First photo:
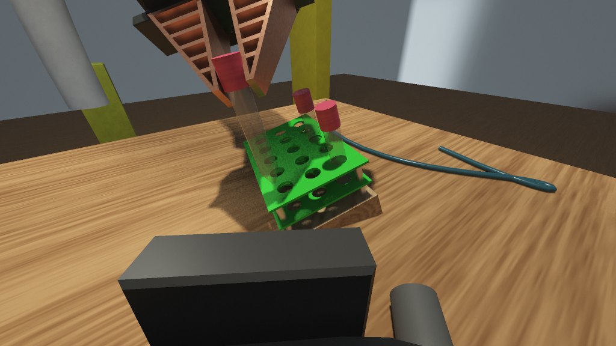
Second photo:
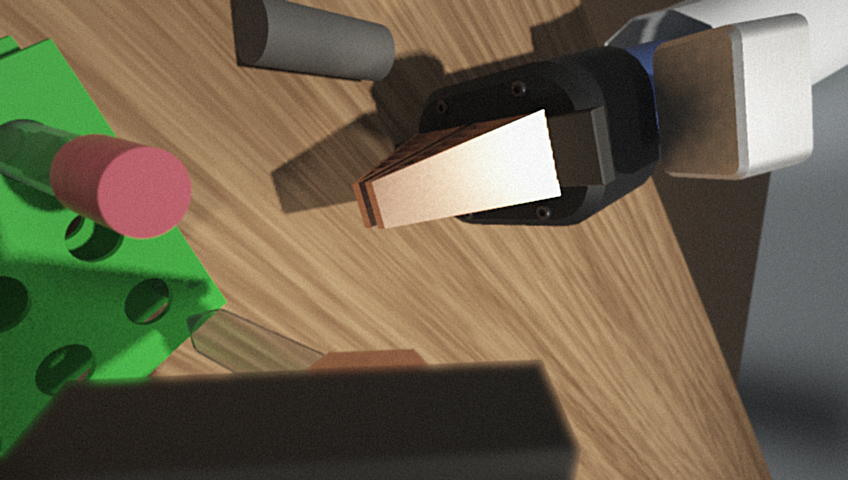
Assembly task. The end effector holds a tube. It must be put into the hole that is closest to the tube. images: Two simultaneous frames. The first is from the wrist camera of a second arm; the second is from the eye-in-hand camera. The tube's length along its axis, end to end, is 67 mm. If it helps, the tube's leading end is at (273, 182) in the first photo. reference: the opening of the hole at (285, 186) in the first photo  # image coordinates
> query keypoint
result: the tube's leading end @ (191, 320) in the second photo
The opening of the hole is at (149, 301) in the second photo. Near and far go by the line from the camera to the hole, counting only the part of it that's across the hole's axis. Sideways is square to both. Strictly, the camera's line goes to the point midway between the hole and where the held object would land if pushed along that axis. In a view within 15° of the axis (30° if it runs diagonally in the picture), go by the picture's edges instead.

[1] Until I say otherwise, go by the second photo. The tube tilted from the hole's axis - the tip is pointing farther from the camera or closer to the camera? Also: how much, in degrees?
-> 5° farther
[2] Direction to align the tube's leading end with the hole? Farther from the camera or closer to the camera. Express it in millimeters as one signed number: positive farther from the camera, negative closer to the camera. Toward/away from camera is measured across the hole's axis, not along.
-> -5
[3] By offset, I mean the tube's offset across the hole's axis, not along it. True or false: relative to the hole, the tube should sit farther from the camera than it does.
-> False
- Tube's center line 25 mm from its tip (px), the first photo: (259, 145)
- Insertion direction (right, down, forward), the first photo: [0.28, 0.75, 0.60]
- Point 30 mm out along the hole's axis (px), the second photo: (237, 349)
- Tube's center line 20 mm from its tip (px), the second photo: (246, 348)
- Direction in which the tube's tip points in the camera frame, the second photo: [-0.80, -0.18, 0.58]
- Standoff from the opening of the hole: 8 mm
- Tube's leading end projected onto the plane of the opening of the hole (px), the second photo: (169, 308)
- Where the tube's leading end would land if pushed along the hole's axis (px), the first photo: (279, 192)
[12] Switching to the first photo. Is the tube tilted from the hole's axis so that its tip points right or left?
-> Left
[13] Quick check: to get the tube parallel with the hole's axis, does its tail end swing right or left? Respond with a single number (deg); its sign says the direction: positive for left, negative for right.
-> 5
